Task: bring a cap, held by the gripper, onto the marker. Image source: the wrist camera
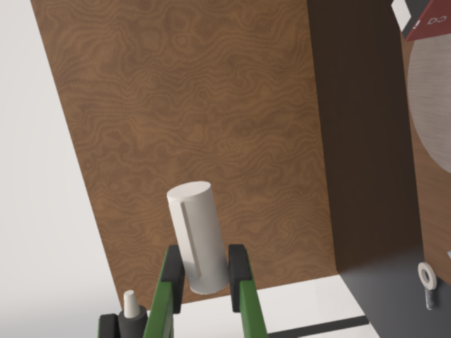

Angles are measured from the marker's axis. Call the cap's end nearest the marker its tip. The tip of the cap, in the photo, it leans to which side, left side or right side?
right
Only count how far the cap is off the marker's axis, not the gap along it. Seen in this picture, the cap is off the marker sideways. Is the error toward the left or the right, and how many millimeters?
Toward the right, 32.2 mm
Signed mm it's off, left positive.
-32.2 mm
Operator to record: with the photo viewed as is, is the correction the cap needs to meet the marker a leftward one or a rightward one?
Leftward
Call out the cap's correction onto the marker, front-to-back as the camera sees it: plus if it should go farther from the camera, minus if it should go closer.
+7.4 mm
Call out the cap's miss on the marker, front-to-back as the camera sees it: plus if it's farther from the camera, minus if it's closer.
-7.4 mm
